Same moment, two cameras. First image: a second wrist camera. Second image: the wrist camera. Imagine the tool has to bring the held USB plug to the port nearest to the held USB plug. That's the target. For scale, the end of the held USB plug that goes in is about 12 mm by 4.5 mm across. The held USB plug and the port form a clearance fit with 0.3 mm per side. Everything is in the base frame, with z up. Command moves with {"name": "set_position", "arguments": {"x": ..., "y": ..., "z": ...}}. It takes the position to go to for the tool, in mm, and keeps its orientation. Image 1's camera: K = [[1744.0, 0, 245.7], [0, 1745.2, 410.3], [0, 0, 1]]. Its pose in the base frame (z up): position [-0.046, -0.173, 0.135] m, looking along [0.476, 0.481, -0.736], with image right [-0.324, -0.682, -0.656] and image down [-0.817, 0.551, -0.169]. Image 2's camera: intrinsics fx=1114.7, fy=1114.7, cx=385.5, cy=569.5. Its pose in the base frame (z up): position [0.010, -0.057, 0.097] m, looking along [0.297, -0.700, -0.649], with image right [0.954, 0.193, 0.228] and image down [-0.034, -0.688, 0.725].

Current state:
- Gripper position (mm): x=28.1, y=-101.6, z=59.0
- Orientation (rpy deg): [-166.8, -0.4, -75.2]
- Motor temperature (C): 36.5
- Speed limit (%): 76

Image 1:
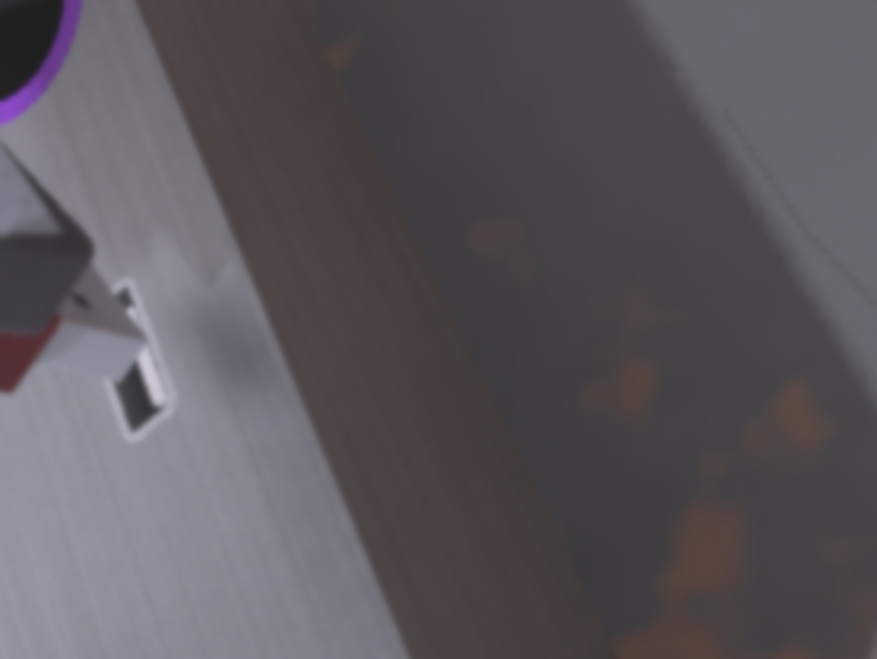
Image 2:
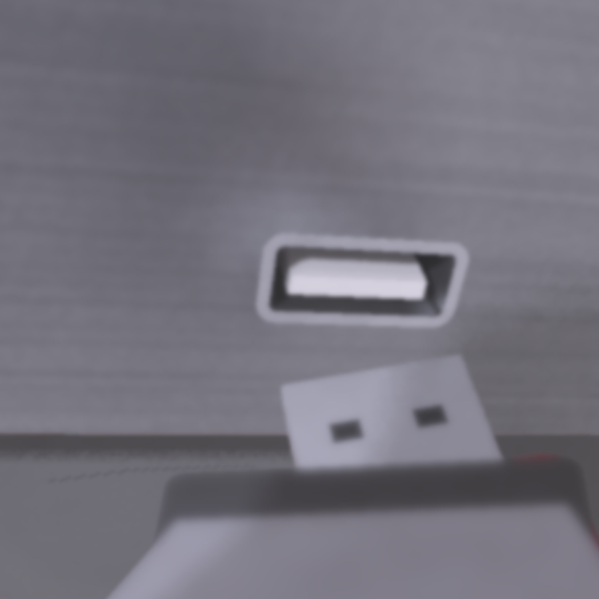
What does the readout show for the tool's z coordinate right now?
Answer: 59.0 mm
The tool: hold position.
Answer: {"name": "set_position", "arguments": {"x": 28.1, "y": -101.6, "z": 59.0}}
